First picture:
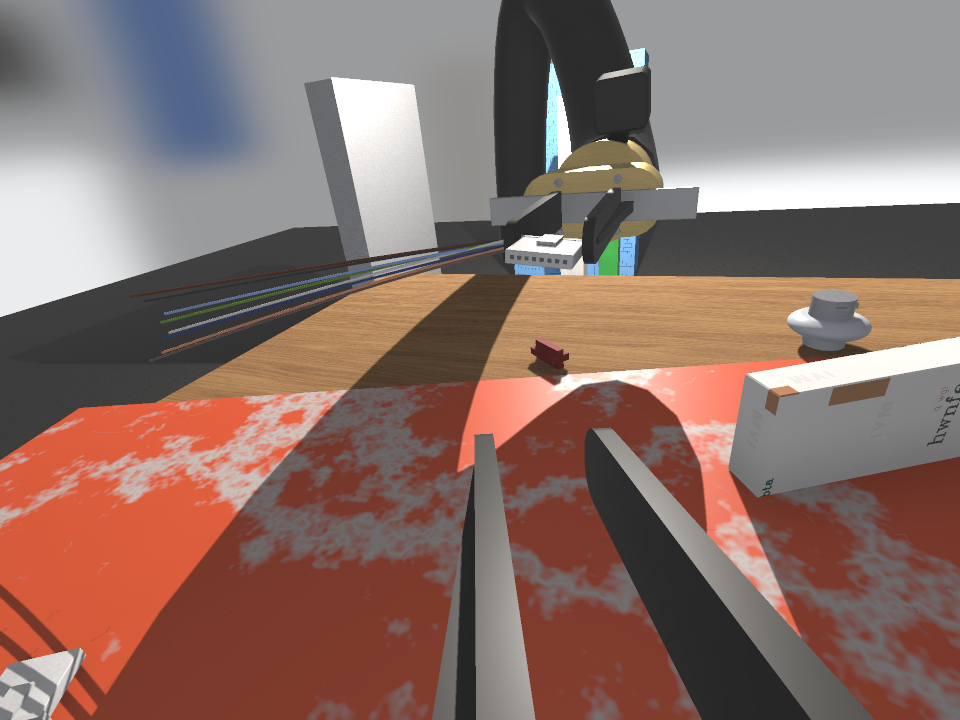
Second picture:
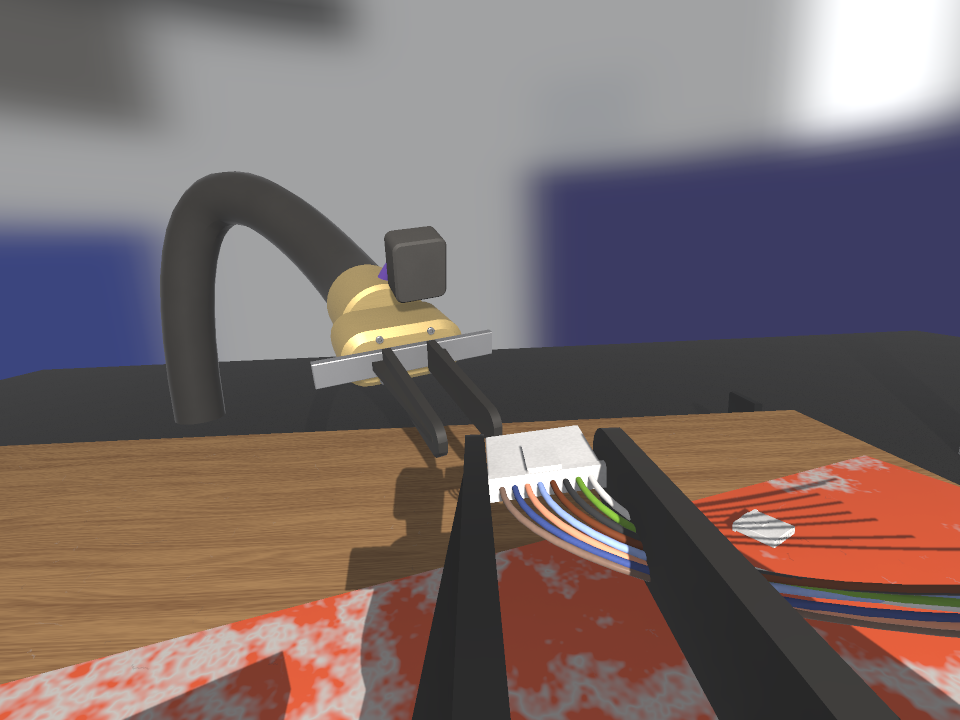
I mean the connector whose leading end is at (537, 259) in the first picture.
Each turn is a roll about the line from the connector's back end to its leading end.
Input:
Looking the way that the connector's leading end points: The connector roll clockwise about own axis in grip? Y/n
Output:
No
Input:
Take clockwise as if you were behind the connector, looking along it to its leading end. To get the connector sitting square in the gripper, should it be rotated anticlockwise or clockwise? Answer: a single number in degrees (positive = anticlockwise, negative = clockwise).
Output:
-6
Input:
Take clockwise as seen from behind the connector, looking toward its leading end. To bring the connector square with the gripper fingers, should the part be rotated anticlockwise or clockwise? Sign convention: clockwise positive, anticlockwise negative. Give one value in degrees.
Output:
6
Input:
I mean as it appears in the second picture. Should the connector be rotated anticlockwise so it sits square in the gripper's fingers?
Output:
No
